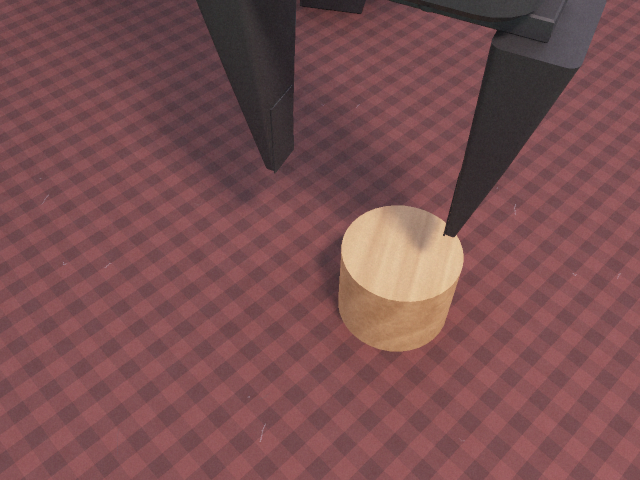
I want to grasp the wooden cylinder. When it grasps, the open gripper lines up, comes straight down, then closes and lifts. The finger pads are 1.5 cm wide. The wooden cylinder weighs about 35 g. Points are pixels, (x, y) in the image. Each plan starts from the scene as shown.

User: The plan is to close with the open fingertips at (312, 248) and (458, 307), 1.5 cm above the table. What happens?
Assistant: It's held firmly, and lifts cleanly.

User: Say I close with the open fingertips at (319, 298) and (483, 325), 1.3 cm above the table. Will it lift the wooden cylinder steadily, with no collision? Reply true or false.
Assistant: true

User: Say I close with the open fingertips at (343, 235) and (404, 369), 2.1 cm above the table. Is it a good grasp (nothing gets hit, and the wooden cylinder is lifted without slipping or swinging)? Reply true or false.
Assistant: true

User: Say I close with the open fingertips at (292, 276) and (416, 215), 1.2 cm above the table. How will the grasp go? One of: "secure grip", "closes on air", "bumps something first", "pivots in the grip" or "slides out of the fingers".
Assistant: slides out of the fingers

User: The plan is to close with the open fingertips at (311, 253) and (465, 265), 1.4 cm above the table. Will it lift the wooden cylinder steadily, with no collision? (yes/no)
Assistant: yes

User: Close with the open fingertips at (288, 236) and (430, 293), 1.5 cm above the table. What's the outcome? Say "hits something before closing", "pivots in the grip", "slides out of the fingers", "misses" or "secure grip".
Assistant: hits something before closing
